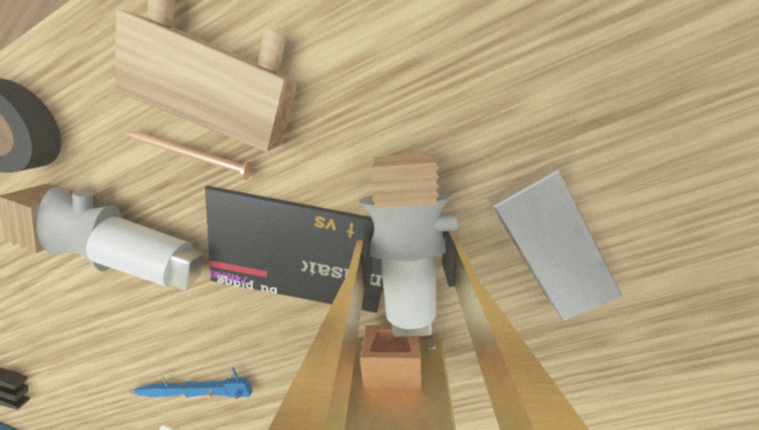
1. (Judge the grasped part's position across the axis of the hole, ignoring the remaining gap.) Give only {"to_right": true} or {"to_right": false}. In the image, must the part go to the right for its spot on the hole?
{"to_right": false}
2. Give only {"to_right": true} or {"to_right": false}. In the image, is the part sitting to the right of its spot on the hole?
{"to_right": true}
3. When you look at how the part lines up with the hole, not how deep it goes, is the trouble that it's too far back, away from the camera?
Yes
